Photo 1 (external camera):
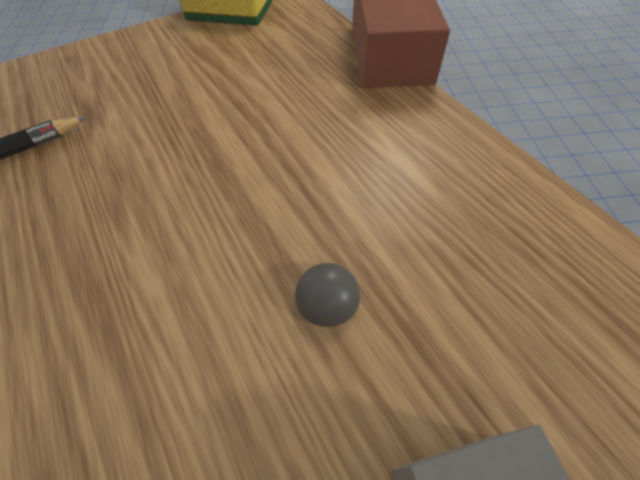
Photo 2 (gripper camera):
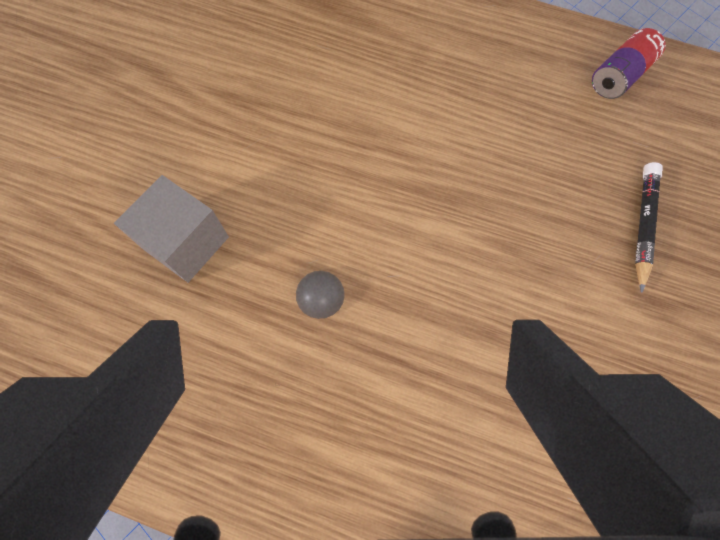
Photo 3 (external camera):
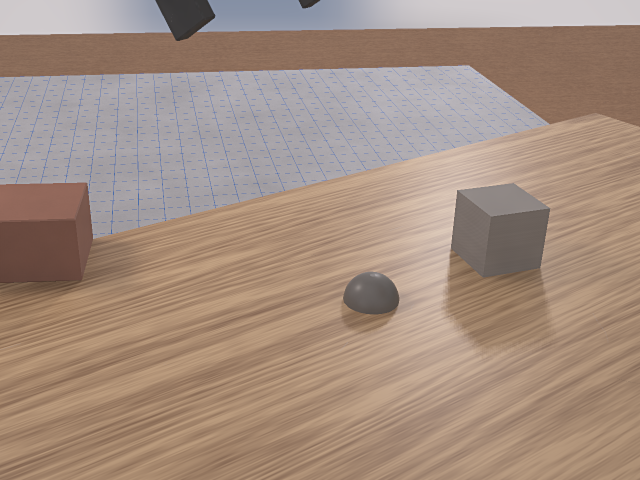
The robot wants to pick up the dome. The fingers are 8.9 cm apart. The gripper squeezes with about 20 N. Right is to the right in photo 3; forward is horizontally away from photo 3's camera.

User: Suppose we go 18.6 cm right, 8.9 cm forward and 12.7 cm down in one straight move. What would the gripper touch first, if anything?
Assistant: The cube
